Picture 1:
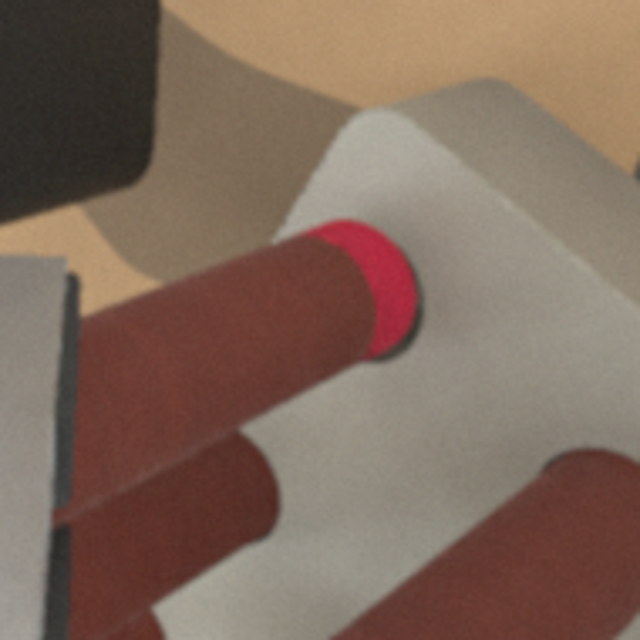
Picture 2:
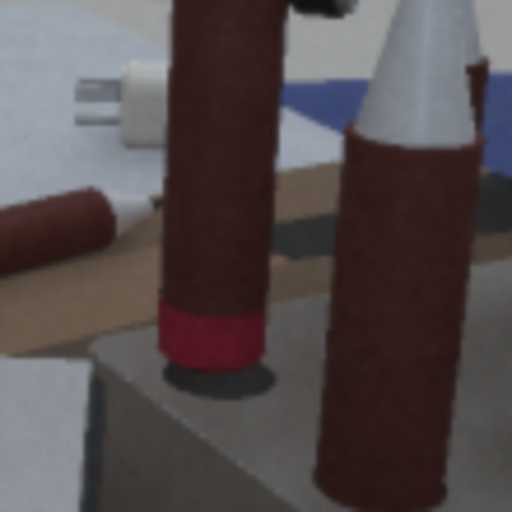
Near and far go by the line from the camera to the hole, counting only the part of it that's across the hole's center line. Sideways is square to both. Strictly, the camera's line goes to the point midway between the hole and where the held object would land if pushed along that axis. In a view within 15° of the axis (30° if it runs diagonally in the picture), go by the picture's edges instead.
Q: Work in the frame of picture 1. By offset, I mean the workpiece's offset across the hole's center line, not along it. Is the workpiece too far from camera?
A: No
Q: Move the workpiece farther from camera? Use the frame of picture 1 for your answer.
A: Yes
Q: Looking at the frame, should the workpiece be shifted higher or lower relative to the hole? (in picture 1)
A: Lower
